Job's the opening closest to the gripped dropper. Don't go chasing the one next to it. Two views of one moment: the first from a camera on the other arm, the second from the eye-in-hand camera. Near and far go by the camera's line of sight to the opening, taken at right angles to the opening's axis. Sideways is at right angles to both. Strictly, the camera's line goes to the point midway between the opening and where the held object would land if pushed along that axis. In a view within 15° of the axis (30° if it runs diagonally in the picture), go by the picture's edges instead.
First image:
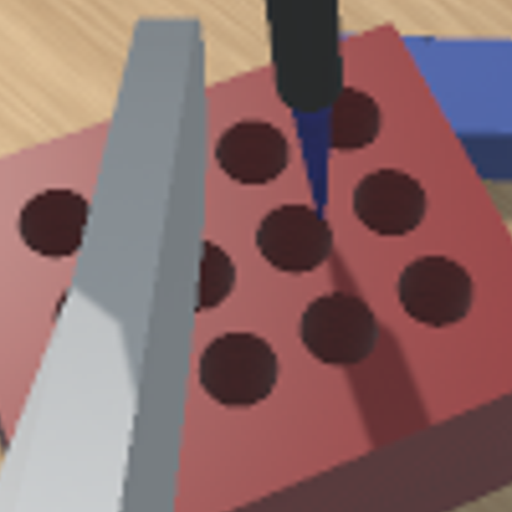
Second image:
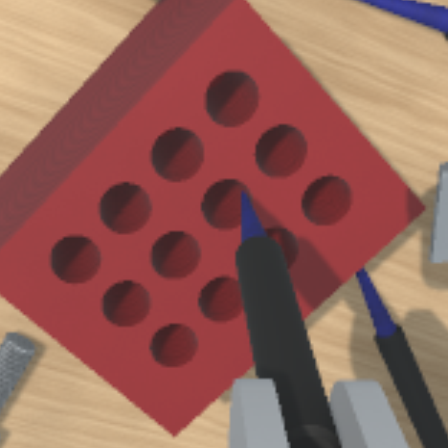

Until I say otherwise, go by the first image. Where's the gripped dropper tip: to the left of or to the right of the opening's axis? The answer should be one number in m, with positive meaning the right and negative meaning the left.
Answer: 0.0036

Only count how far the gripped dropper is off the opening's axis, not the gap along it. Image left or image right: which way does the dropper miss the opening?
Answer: Image right

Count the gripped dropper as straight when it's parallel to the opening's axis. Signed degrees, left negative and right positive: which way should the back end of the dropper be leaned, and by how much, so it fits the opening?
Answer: +7°

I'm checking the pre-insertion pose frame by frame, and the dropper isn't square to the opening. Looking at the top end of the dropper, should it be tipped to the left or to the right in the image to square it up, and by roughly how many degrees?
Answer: To the right, about 7°

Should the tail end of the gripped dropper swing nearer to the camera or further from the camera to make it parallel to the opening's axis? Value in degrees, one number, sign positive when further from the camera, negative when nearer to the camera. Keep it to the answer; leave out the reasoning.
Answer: -1

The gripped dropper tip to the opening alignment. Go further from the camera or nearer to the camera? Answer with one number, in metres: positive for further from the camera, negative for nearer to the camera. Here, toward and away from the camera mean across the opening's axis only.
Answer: -0.0025
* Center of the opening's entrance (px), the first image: (294, 238)
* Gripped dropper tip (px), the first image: (321, 217)
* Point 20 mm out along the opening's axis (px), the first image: (302, 175)
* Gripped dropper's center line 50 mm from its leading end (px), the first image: (303, 23)
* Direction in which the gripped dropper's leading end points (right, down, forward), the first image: [0.05, 0.55, 0.83]
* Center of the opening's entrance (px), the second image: (227, 204)
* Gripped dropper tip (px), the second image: (243, 194)
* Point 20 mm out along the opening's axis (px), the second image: (245, 236)
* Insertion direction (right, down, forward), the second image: [-0.11, -0.51, 0.85]
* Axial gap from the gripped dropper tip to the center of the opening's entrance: 0.0030 m
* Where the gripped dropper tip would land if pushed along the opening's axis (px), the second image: (240, 189)
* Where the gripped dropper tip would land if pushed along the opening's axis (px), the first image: (320, 226)
